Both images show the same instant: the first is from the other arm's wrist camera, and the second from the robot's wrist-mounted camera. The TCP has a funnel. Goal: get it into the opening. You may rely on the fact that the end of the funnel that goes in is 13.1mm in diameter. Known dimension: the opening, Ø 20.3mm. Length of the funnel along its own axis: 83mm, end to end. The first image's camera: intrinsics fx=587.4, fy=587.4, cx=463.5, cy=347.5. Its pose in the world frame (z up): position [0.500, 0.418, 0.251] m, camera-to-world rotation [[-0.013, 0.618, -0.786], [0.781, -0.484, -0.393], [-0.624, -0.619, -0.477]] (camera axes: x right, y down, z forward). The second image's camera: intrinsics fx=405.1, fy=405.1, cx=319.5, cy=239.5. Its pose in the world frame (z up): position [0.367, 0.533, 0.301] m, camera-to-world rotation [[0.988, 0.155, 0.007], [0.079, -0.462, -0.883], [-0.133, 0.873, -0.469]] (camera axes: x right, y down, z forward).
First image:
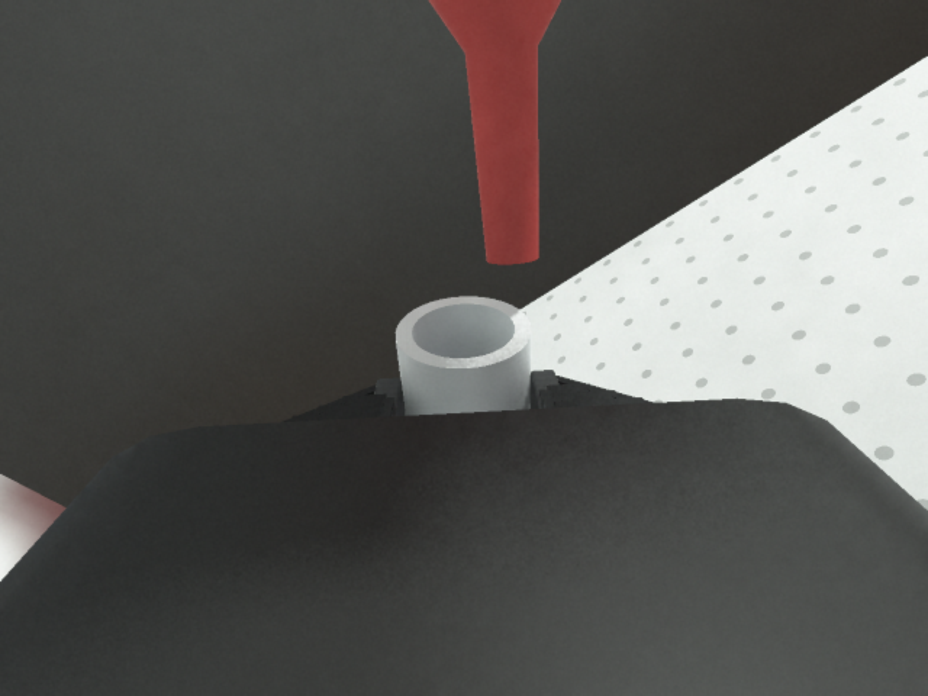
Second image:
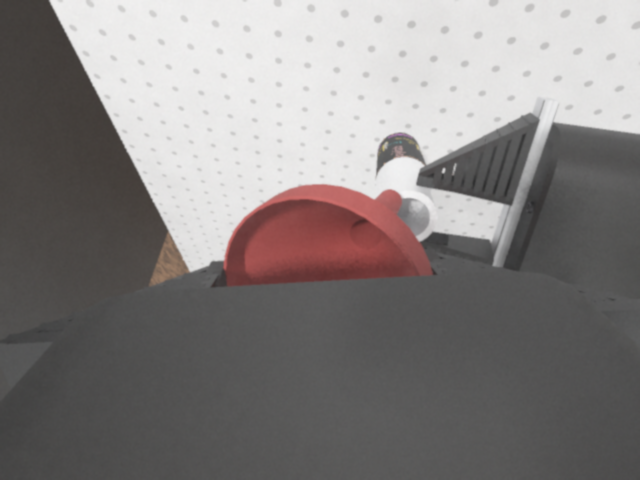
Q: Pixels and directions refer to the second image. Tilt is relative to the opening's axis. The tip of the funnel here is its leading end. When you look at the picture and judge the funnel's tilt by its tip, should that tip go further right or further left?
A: The tip should go further left.

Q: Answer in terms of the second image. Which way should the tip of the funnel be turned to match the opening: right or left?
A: Left

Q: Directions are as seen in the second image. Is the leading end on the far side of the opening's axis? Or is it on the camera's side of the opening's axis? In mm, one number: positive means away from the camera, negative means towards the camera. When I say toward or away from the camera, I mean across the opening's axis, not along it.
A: -13.0

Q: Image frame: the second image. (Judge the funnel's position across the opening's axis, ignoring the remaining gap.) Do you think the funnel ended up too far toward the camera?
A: Yes
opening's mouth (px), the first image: [463, 329]
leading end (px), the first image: [512, 258]
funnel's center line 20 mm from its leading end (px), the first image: [506, 155]
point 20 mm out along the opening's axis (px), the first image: [458, 233]
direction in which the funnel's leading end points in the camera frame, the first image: [0.08, 0.94, 0.33]
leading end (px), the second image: [390, 200]
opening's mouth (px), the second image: [407, 218]
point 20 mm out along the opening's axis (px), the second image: [410, 235]
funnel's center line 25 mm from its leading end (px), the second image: [374, 221]
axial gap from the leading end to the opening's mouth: 9.7 mm
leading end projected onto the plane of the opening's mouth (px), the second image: [389, 193]
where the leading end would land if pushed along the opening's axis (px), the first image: [512, 301]

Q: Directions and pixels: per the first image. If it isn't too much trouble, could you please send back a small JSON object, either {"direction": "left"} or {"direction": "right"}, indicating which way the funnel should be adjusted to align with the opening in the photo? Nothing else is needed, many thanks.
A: {"direction": "left"}

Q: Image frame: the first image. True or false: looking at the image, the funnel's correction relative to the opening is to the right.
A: False
